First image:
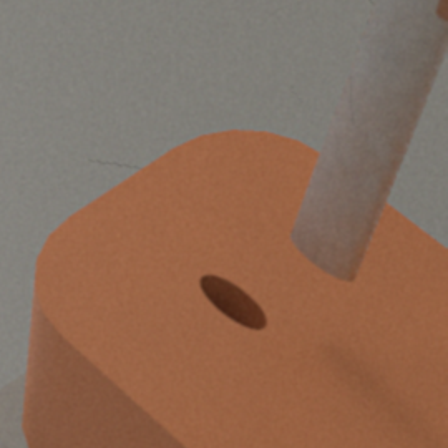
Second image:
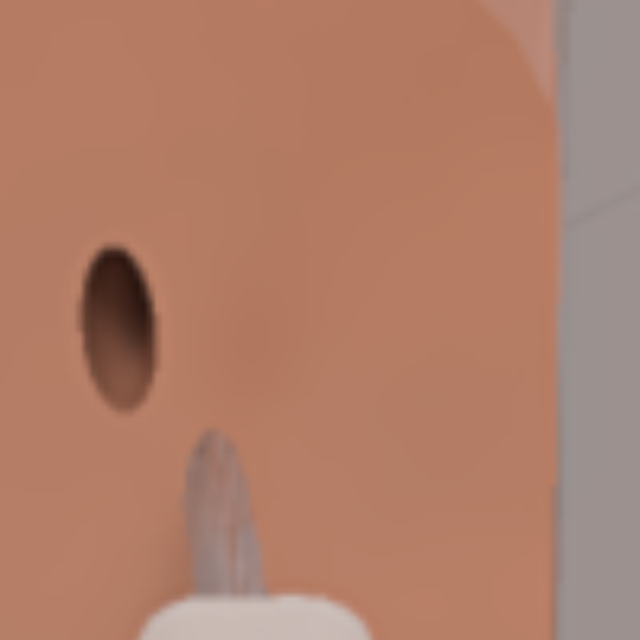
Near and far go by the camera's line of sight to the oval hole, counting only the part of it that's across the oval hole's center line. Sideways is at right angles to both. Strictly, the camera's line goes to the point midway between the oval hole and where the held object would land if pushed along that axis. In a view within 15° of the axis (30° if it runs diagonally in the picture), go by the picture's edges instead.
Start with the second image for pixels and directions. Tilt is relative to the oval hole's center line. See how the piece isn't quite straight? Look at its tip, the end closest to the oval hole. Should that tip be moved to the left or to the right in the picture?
Right
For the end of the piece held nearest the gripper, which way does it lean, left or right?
right
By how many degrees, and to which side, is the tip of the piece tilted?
9° to the left
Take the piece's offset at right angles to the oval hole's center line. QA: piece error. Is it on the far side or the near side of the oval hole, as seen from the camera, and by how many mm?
Far side, 3.8 mm
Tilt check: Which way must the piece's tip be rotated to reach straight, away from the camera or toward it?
The tip must be rotated 3° toward the camera.
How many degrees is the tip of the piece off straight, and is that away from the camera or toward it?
3°, away from the camera
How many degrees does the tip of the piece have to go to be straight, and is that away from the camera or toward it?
3°, toward the camera
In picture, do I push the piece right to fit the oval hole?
No
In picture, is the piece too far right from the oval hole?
Yes
